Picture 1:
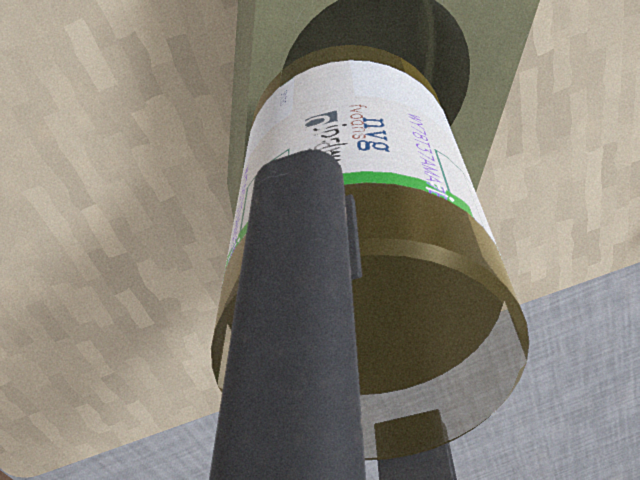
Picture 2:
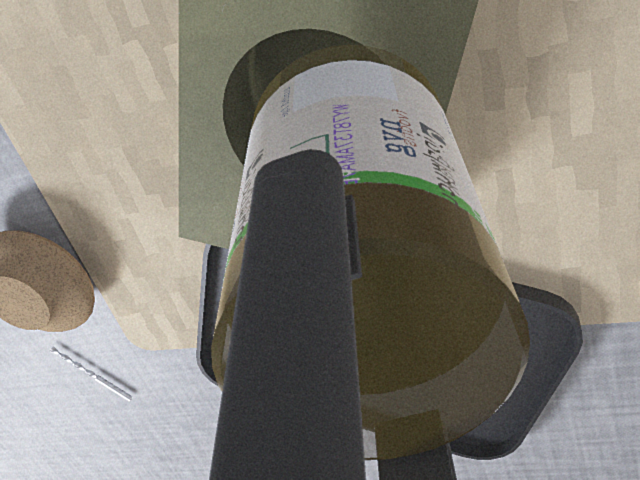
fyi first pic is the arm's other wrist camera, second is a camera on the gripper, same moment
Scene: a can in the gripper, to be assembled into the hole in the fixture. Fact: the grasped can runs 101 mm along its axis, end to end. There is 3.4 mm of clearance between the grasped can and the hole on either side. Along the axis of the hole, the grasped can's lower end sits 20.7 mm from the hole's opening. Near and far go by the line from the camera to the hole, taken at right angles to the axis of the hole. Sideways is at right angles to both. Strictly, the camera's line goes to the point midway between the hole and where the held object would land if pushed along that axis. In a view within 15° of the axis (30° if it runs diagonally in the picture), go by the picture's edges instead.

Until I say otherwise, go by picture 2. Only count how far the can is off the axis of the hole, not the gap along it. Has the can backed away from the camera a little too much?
No
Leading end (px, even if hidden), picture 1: (347, 137)
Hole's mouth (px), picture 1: (376, 89)
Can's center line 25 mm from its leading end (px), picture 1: (350, 176)
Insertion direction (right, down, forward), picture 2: [0.20, -0.57, 0.80]
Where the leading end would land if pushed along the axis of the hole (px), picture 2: (356, 111)
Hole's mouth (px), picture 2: (313, 124)
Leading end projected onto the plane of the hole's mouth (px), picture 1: (333, 110)
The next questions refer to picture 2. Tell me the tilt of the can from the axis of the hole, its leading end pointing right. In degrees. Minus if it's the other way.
-11
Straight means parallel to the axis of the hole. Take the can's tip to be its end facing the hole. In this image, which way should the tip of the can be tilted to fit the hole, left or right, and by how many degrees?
Right, 11 degrees
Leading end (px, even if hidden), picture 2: (347, 137)
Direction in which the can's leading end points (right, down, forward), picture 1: [0.00, -0.59, 0.81]
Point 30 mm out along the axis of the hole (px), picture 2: (295, 163)
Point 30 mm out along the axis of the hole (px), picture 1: (403, 127)
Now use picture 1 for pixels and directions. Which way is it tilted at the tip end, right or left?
right
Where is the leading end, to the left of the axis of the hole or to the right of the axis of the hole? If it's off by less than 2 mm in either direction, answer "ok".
Left
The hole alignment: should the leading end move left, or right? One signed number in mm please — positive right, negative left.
16.8
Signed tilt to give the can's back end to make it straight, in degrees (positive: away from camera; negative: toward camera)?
+6°
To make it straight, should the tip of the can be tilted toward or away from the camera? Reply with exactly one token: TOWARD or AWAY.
TOWARD
